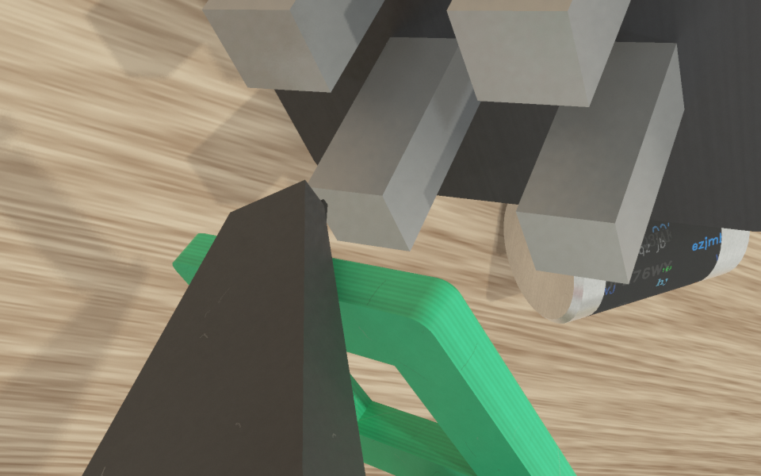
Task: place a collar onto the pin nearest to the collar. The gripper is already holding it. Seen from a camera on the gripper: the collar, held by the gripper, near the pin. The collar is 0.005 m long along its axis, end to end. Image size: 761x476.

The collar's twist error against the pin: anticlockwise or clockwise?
The twist error is anticlockwise.
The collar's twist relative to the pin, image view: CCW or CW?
CCW
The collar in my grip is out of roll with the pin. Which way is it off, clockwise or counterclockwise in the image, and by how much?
Counterclockwise, by 12°.
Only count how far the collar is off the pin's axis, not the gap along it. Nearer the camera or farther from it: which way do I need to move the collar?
Nearer the camera.
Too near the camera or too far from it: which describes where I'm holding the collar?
Too far from it.
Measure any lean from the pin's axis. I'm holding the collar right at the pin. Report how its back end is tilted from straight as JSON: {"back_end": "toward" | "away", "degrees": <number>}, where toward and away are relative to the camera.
{"back_end": "away", "degrees": 3}
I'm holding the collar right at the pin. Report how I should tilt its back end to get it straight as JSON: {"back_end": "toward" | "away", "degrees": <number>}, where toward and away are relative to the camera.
{"back_end": "toward", "degrees": 3}
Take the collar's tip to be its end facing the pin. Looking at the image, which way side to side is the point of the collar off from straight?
Right
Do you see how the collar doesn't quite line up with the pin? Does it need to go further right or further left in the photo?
It needs to go further left.
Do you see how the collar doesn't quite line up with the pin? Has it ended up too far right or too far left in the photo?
It's ended up too far right.
